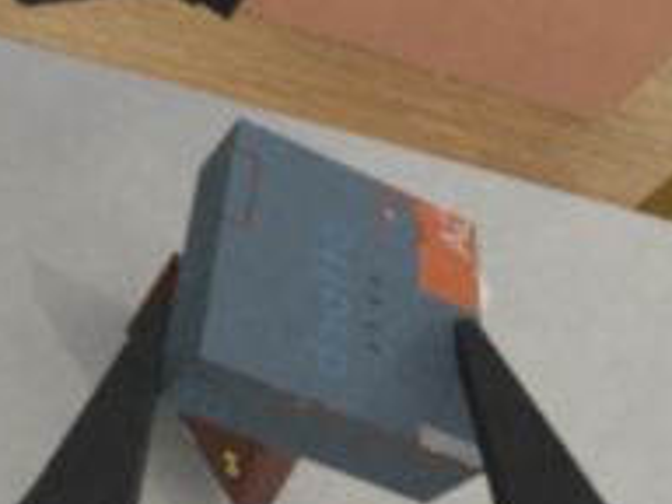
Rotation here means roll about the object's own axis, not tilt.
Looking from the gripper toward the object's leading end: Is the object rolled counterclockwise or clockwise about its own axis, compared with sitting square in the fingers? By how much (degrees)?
Clockwise, 27 degrees
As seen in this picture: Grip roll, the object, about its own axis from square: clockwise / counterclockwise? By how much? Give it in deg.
Clockwise, 27 degrees
